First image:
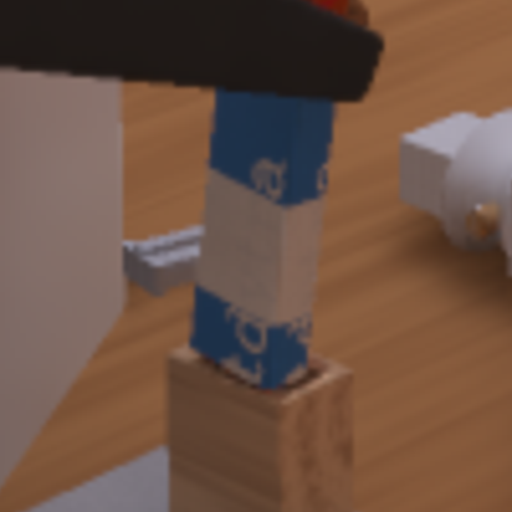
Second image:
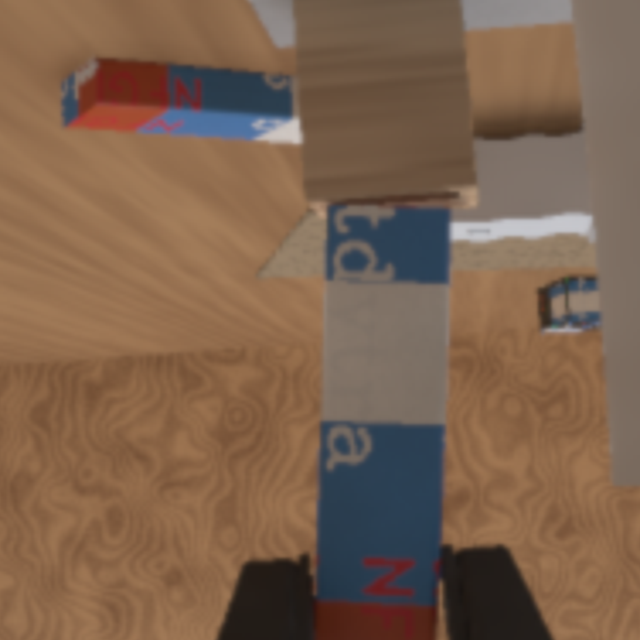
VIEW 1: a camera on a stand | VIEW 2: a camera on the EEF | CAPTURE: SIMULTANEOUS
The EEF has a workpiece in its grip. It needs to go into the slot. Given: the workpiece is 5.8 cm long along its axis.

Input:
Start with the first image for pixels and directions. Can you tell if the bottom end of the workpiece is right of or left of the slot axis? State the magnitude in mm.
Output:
1.5 mm left
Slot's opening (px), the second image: x=395, y=204
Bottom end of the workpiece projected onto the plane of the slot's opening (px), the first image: x=247, y=367
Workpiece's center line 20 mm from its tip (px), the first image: x=262, y=217
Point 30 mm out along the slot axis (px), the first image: x=257, y=140
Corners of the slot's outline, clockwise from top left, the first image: x=190, y=351, x=239, y=329, x=328, y=368, x=279, y=391
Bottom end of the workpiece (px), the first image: x=247, y=360
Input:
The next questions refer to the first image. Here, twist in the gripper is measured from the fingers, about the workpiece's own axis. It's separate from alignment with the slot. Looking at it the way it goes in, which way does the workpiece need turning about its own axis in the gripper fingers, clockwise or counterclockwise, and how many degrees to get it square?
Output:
6° clockwise
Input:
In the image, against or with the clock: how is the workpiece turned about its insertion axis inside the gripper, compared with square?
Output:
against the clock
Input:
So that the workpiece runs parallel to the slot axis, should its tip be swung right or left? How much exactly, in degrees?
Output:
6 deg right
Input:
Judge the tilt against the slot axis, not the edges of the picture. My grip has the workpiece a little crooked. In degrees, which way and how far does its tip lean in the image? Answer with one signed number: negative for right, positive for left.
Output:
6°
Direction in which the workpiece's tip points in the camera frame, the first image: [-0.10, 0.95, 0.29]
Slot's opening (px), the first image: x=259, y=360
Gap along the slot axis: 1.0 mm
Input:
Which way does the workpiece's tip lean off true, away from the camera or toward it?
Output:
Away
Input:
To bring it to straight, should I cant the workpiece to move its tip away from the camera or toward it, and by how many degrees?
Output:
Tip toward the camera, 2°
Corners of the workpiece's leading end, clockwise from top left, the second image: x=325, y=204, x=449, y=206, x=452, y=214, x=333, y=212
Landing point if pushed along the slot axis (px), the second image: x=389, y=201
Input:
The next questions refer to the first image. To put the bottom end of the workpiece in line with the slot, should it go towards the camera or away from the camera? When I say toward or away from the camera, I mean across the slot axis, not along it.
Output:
Away
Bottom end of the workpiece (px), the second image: x=390, y=209
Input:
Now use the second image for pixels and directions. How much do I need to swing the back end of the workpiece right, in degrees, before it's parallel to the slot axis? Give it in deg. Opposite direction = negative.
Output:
+6
